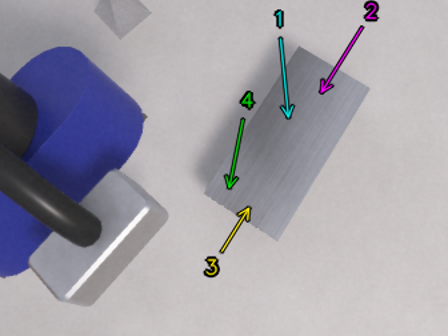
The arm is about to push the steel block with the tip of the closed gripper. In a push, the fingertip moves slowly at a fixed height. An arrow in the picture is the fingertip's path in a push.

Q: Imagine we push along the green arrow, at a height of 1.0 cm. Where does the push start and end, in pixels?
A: From (243, 119) to (229, 187)

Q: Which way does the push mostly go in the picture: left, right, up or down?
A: down

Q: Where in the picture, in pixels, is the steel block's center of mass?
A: (287, 145)

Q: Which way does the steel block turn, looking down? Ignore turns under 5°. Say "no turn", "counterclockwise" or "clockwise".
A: counterclockwise
